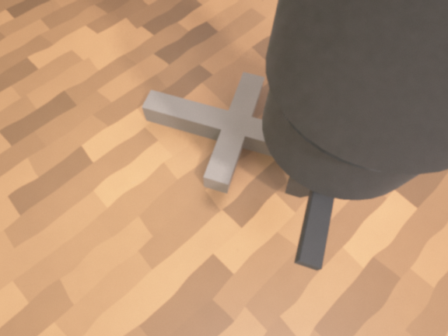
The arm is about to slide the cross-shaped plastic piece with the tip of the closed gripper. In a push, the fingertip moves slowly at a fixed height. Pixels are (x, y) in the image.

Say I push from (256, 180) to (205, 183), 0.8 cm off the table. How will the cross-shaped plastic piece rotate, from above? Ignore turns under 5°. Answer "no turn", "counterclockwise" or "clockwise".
clockwise

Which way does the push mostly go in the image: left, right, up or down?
left
